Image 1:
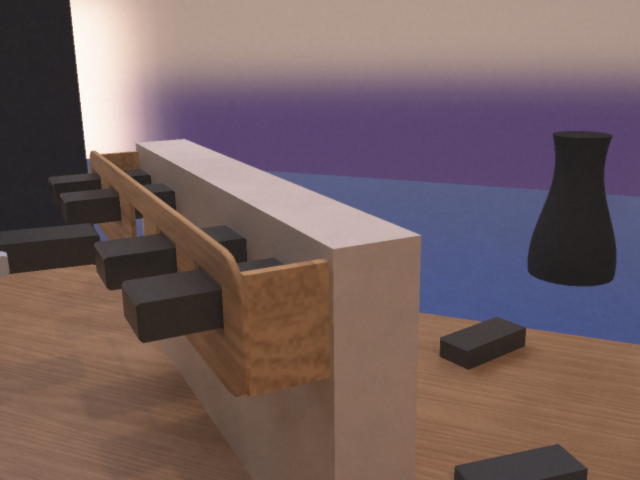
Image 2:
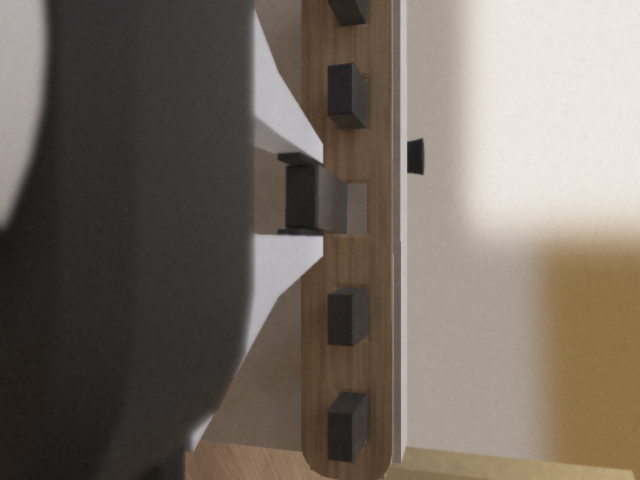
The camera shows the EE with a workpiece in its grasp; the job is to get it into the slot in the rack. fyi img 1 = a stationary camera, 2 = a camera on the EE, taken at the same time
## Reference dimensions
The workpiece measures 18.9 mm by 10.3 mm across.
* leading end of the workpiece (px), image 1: (97, 242)
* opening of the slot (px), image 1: (137, 226)
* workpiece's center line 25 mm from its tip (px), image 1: (22, 250)
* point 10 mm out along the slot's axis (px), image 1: (109, 230)
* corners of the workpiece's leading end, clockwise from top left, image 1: (92, 225), (100, 236), (101, 260), (94, 248)
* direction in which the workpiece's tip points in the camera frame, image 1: [0.90, -0.11, 0.41]
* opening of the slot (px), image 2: (352, 208)
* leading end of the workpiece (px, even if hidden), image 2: (334, 209)
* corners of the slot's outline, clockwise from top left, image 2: (338, 183), (366, 182), (366, 233), (338, 233)
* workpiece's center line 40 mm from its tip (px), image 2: (305, 198)
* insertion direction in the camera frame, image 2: [0.27, 0.01, 0.96]
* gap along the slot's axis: 15 mm
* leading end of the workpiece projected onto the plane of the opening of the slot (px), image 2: (343, 211)
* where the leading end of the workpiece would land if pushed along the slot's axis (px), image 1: (138, 237)
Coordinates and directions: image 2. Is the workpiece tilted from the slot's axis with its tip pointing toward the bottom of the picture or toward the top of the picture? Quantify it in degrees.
down, 1°
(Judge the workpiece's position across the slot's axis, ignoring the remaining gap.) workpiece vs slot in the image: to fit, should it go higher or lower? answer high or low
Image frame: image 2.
high
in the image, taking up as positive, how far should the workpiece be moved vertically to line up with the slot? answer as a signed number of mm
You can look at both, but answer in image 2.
+1 mm
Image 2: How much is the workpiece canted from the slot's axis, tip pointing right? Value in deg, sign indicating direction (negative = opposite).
-1
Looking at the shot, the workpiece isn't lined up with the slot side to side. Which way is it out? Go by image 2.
Left
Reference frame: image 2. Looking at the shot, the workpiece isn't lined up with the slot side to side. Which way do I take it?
Right
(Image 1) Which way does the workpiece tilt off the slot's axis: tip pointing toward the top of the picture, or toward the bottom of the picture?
down
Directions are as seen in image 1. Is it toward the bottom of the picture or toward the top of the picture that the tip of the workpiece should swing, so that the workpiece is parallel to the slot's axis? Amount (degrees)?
up, 2°
